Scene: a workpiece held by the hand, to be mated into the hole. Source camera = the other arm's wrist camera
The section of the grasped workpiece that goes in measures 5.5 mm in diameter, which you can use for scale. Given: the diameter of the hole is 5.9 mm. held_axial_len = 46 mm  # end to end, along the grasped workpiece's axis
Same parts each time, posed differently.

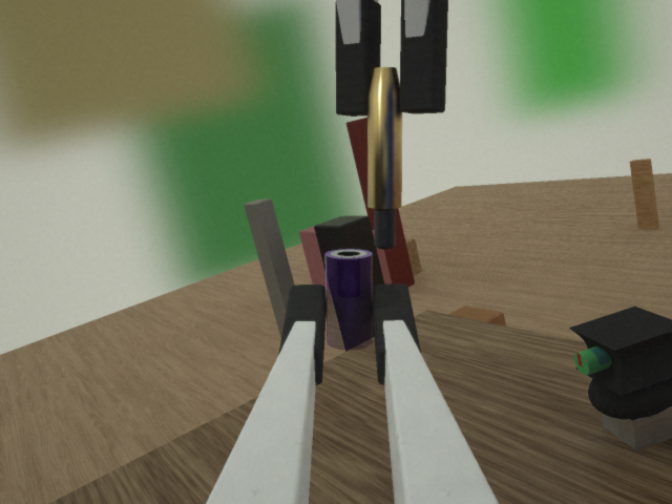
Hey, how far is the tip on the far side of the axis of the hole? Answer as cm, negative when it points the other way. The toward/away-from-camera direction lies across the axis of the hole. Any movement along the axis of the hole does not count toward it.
+0.45
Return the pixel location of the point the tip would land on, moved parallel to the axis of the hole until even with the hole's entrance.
[384, 250]
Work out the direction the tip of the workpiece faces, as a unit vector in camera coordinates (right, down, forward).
[0.02, 0.98, 0.20]

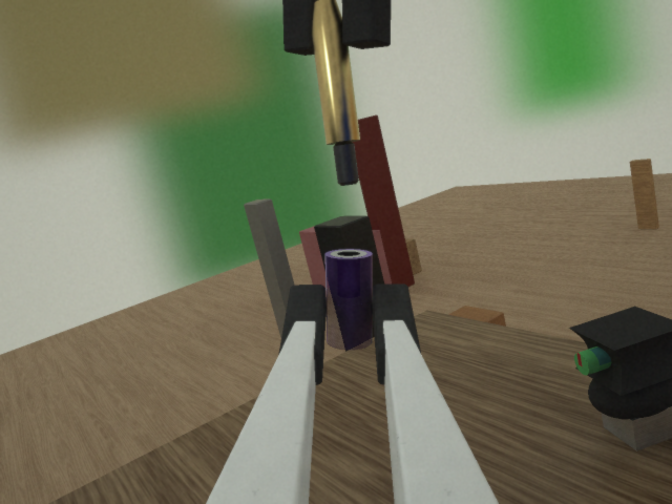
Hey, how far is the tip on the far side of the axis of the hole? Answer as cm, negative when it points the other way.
+0.33
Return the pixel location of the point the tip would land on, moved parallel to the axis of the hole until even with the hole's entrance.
[349, 251]
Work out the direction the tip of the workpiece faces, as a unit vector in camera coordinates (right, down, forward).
[0.13, 0.99, 0.11]

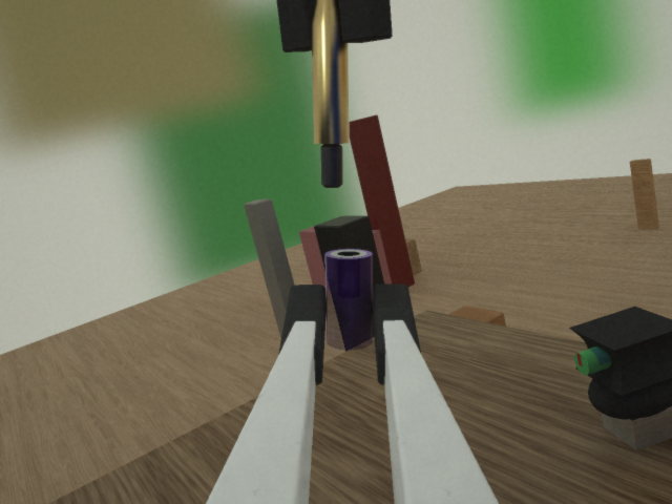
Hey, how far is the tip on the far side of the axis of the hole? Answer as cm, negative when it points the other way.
+0.14
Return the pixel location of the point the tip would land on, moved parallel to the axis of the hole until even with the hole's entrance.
[333, 252]
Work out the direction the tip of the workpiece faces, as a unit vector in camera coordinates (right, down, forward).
[0.02, 0.98, 0.20]

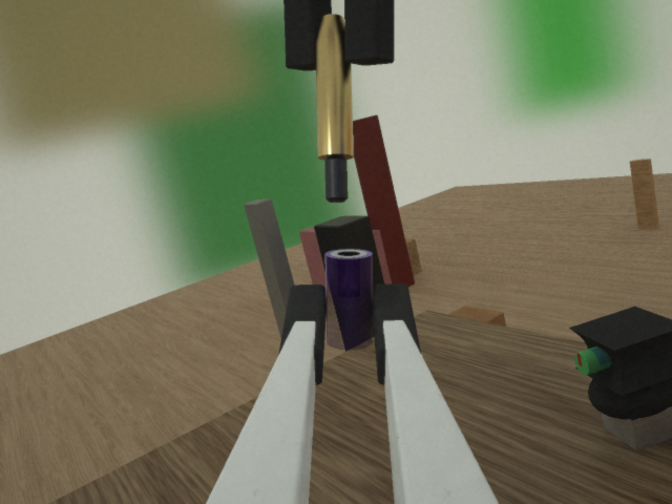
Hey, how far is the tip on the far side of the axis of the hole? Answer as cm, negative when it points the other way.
-0.46
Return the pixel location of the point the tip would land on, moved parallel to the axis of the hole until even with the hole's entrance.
[337, 257]
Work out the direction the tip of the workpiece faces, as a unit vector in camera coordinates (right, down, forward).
[0.02, 1.00, -0.04]

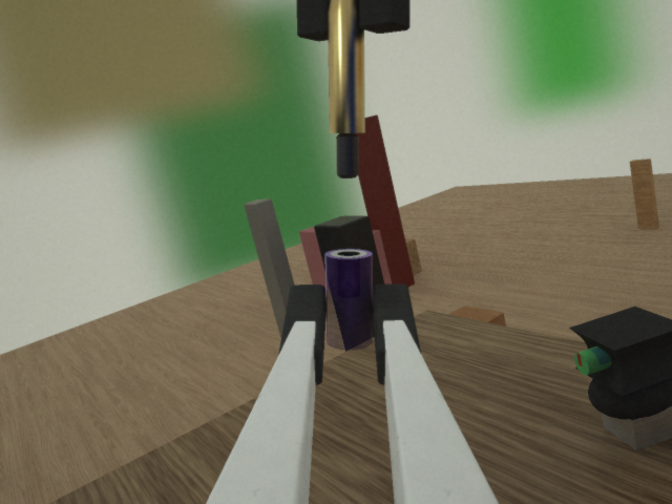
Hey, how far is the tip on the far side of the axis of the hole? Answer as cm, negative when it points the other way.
0.00
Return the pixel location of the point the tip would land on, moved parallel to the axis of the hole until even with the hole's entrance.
[348, 253]
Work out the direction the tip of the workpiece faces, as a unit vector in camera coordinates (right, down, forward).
[0.02, 0.98, 0.20]

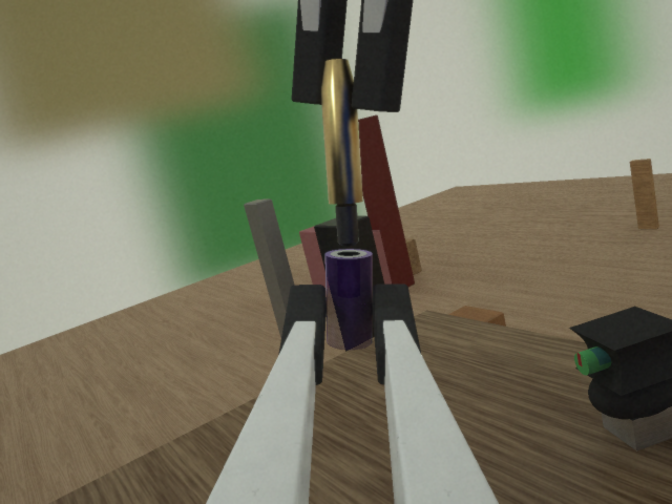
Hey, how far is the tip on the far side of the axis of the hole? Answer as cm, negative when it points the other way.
0.00
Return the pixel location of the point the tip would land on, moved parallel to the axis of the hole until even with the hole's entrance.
[348, 253]
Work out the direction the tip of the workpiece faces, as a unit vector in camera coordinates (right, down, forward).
[0.07, 0.98, 0.17]

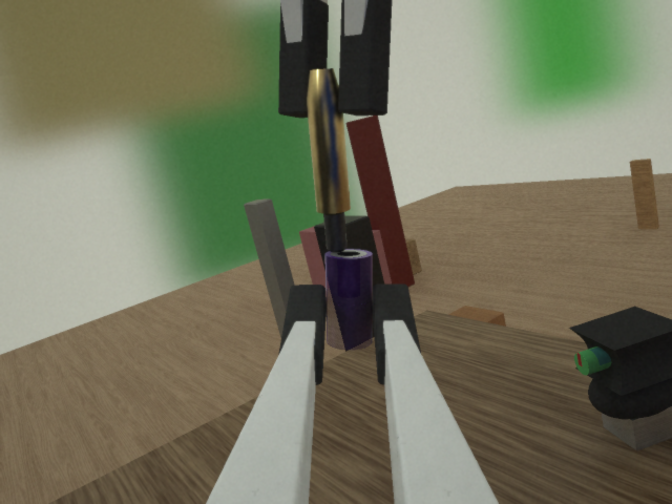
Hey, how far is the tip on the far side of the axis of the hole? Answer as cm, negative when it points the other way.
+0.29
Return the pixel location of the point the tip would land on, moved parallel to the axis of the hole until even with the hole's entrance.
[337, 251]
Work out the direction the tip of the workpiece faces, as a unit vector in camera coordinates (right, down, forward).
[0.08, 0.95, 0.29]

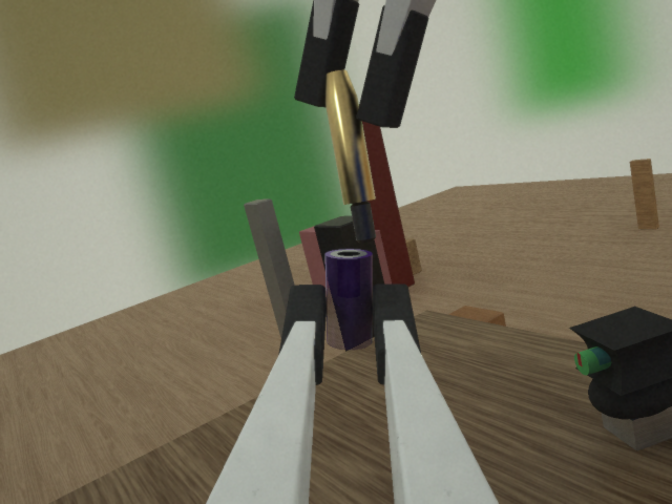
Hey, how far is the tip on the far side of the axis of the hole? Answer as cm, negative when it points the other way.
+0.85
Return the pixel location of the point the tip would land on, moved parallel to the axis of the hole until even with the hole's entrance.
[366, 247]
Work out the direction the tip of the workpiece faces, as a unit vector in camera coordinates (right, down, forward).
[0.18, 0.98, 0.09]
